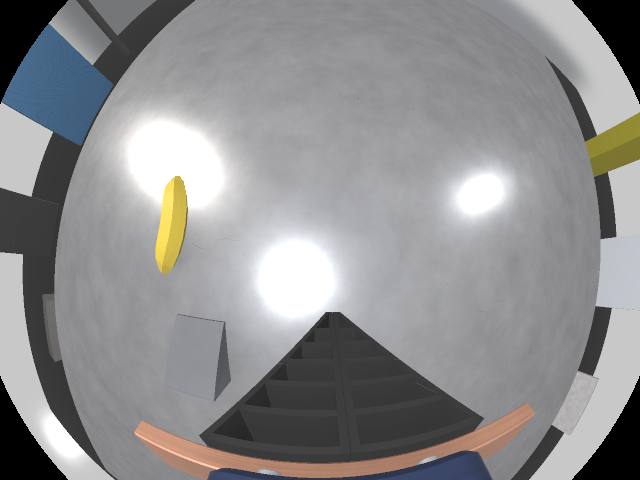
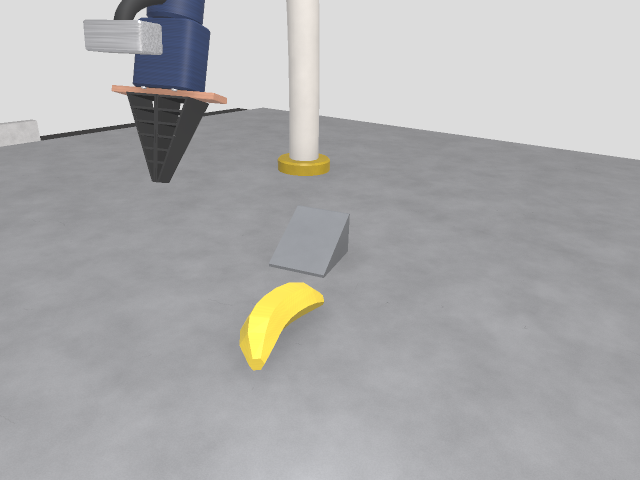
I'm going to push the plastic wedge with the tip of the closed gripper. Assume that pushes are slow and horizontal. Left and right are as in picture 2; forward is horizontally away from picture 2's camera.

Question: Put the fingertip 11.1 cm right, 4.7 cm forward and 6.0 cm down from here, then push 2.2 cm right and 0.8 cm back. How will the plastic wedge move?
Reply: It slides, and turns clockwise by about 15° (seen from above).
